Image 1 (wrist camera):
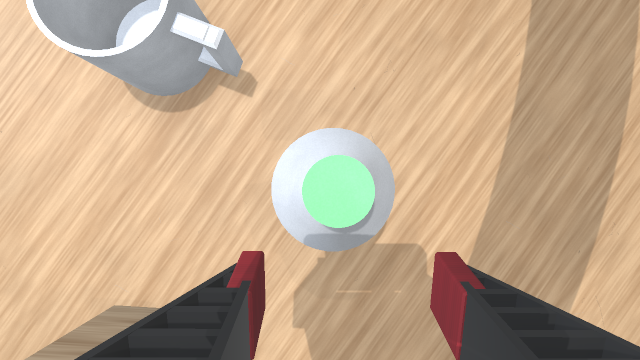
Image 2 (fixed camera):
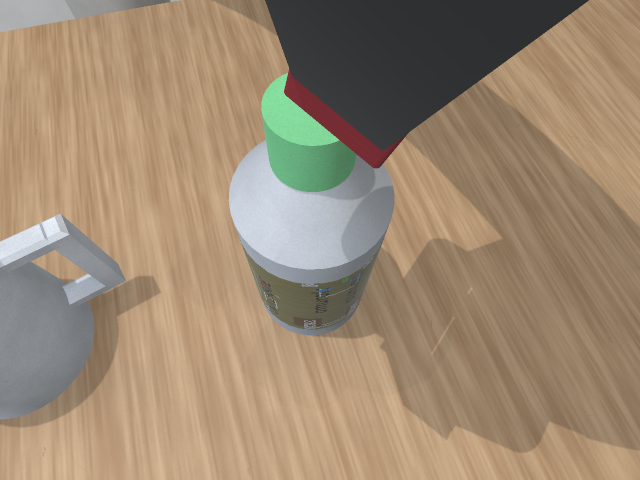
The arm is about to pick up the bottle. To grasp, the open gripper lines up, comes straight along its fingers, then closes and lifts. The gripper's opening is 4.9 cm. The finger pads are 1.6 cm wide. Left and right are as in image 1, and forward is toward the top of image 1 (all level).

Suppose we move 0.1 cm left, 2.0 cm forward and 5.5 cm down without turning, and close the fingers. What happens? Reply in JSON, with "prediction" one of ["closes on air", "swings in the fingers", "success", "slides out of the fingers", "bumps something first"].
{"prediction": "success"}

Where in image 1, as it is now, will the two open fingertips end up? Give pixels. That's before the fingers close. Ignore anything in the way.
(279, 203) and (391, 204)

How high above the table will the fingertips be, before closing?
12.6 cm

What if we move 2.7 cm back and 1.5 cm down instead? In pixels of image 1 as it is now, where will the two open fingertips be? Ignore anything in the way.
(271, 349) and (418, 349)

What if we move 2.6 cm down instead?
(274, 261) and (409, 262)
